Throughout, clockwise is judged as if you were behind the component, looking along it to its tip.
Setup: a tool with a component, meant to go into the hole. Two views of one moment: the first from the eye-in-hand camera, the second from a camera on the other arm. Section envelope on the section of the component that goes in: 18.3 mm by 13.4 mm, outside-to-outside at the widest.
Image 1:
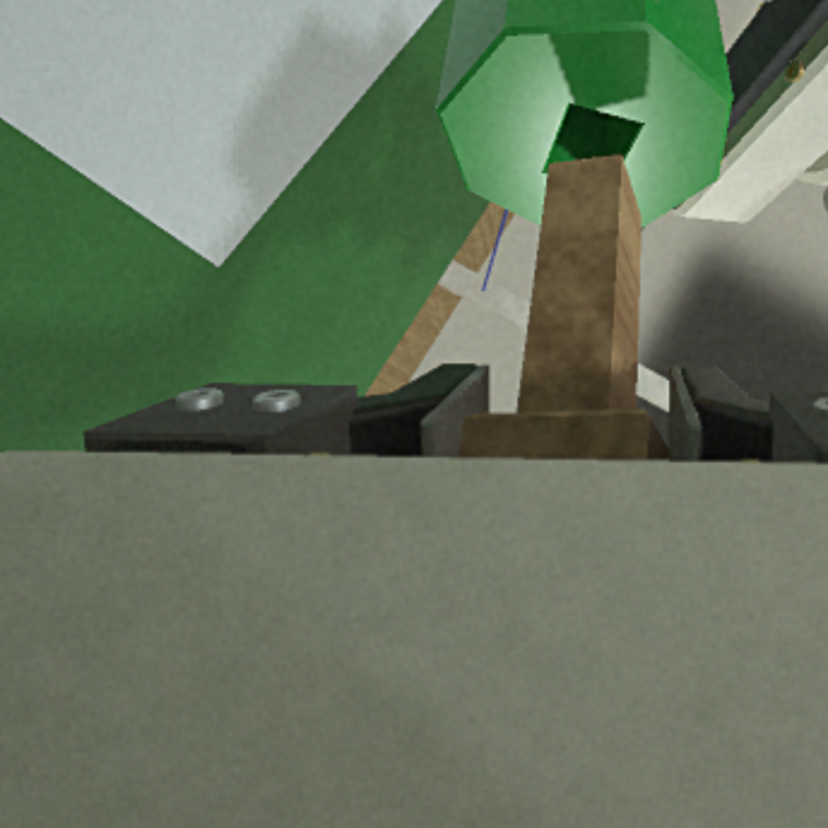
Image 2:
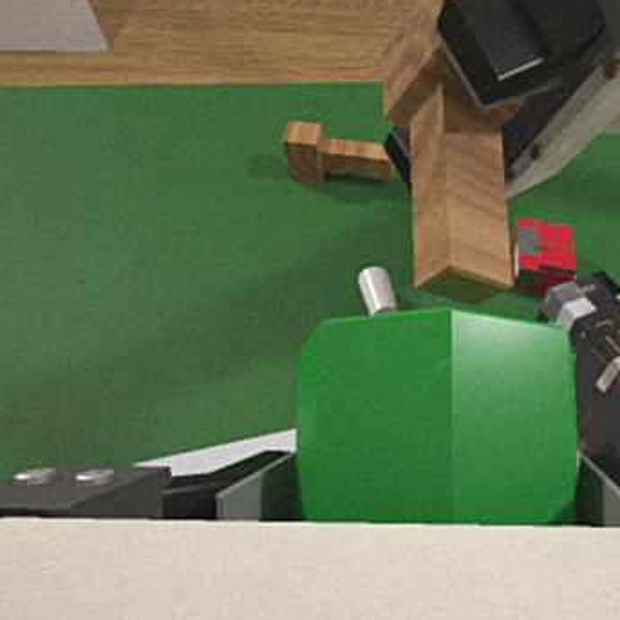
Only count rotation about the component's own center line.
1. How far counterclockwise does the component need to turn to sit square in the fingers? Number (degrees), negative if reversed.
-13
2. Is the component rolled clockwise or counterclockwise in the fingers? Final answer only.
Counterclockwise
